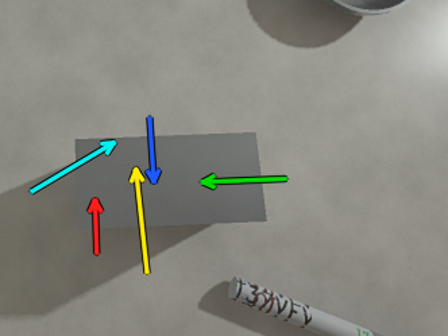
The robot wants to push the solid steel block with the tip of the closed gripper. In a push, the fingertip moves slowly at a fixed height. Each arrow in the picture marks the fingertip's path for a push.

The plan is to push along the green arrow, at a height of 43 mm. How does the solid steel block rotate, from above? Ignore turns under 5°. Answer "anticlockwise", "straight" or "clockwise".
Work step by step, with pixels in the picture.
The push goes from (285, 178) to (202, 182).
In the picture, it goes mostly left.
The center of mass is at (158, 184).
The push's line passes through the center of mass.
Pushing left, through the center of mass, slides it with almost no turn.
Answer: straight
